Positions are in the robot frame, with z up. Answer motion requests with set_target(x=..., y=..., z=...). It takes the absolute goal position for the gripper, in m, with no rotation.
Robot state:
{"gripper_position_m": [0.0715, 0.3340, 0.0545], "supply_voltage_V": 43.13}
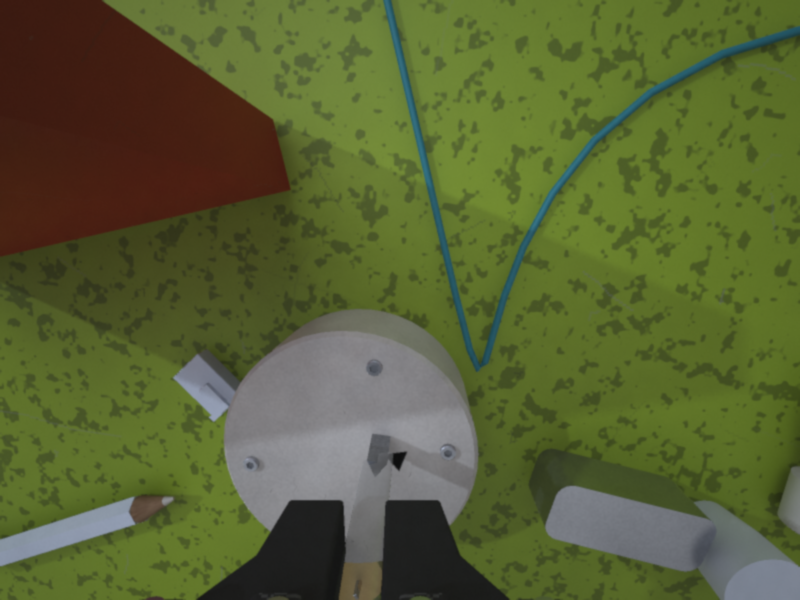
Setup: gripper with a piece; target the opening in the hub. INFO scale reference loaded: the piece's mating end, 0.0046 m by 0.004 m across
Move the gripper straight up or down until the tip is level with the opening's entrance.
set_target(x=0.0715, y=0.3340, z=0.0543)
